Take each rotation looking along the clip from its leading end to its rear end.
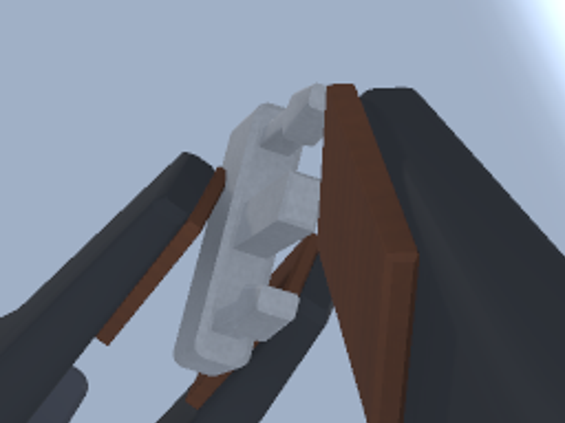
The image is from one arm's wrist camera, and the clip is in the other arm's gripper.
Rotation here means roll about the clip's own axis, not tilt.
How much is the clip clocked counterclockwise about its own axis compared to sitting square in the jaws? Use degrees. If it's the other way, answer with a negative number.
+19
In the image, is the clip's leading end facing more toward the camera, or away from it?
Toward
